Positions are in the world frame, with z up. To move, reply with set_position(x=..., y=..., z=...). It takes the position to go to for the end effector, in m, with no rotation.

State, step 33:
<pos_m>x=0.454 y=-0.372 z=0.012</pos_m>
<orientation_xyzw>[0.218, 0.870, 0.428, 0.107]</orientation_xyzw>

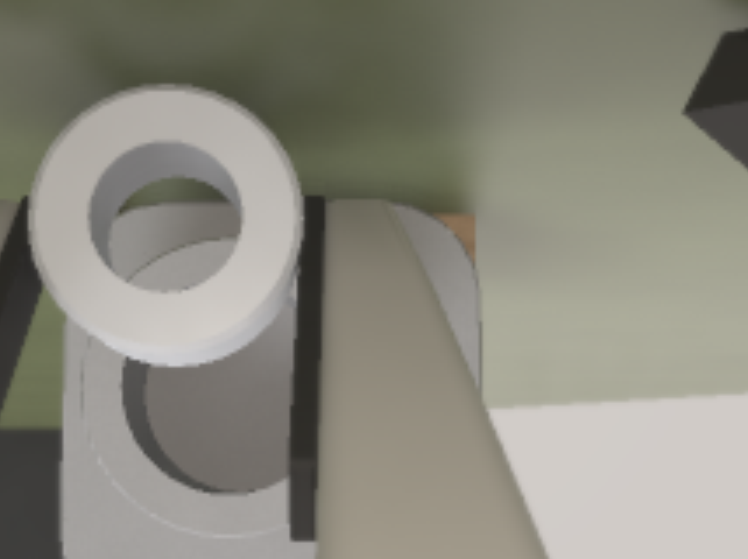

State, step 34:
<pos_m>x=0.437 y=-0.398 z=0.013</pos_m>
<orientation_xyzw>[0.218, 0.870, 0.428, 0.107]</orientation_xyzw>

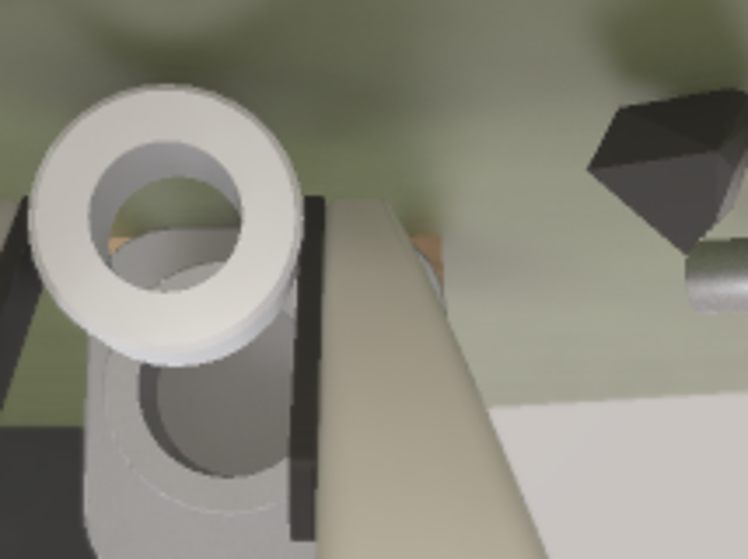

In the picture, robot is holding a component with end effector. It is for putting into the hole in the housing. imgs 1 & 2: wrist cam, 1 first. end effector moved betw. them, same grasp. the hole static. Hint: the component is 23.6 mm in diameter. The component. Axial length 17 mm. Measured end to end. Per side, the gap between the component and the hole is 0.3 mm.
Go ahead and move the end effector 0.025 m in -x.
set_position(x=0.412, y=-0.398, z=0.013)
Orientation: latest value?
[0.218, 0.870, 0.428, 0.107]
